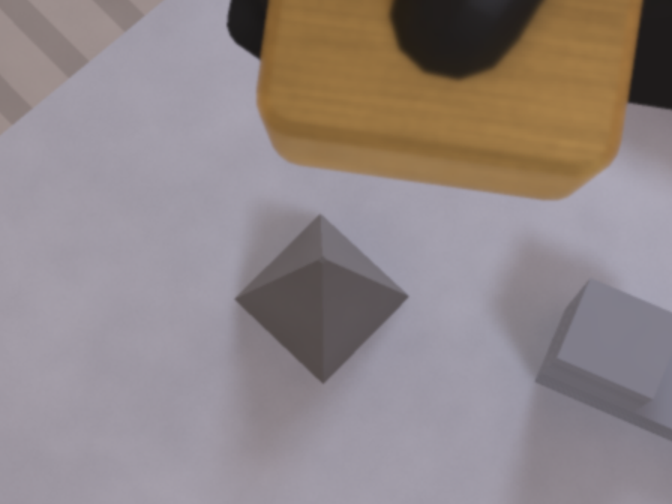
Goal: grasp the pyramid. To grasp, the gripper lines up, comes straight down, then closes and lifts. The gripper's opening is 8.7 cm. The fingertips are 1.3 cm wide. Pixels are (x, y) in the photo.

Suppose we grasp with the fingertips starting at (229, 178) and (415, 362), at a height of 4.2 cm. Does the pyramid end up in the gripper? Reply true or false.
true
